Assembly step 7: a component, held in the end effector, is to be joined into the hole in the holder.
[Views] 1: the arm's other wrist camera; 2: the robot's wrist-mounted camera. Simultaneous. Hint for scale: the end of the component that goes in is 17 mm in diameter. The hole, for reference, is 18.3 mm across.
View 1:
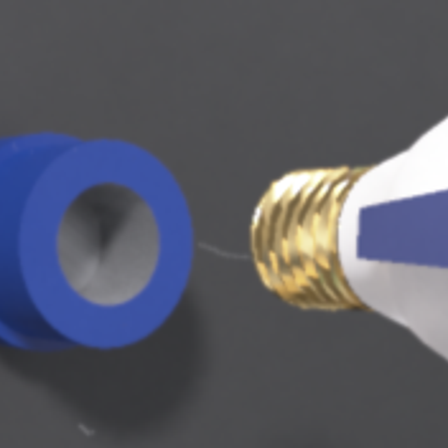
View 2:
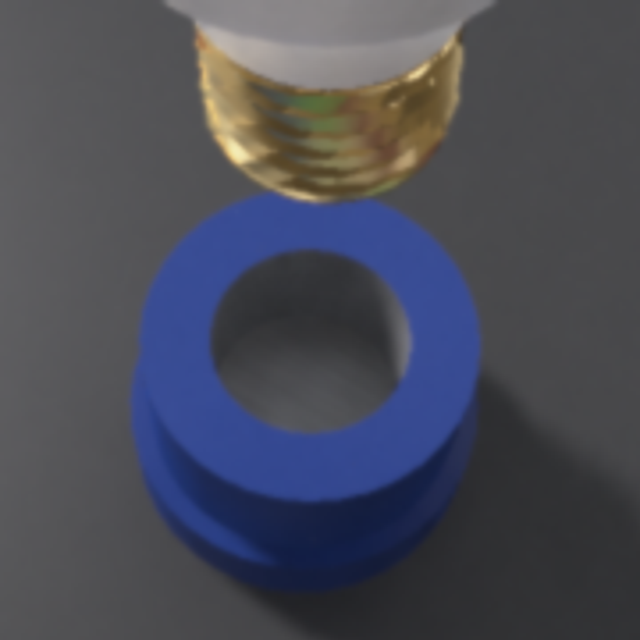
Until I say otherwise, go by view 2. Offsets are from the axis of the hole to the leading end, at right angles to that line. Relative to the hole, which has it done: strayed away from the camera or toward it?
away
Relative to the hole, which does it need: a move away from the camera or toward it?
toward
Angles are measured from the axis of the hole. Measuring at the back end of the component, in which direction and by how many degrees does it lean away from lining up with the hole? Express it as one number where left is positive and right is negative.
+2.5°
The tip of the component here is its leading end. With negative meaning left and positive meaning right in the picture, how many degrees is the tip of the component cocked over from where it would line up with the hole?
2.5°
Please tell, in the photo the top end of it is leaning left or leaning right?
left
